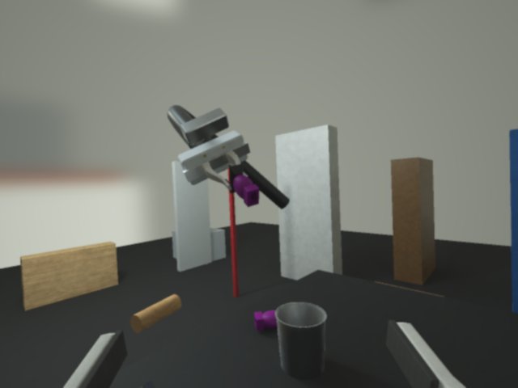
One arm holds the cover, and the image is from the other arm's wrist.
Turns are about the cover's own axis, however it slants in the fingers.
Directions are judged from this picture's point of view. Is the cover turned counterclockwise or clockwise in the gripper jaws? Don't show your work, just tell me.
Clockwise
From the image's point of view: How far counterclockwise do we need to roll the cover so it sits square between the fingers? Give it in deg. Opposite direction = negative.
14
